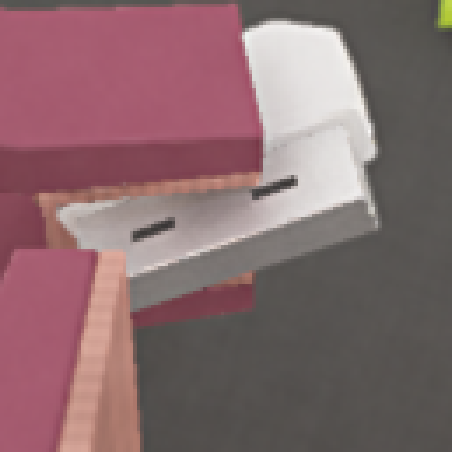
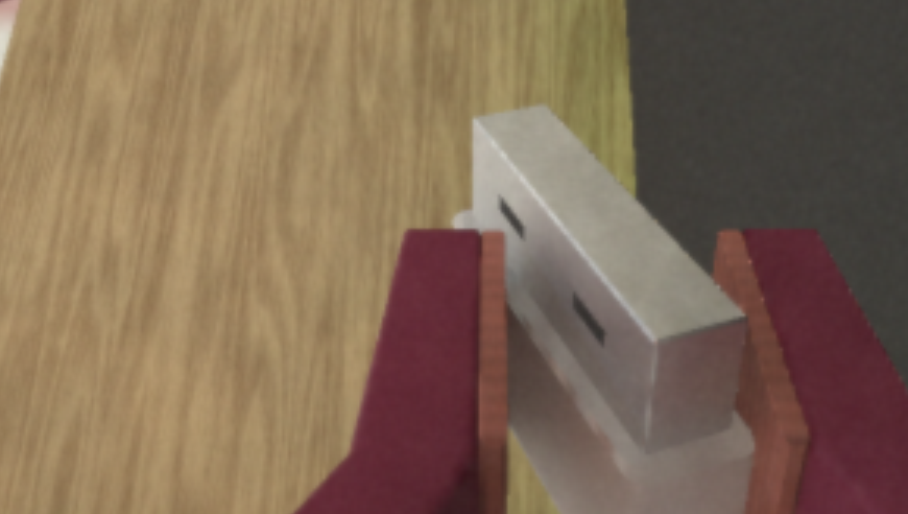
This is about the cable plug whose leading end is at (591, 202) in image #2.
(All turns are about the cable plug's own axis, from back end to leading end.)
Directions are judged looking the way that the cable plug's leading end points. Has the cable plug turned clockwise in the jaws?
Yes
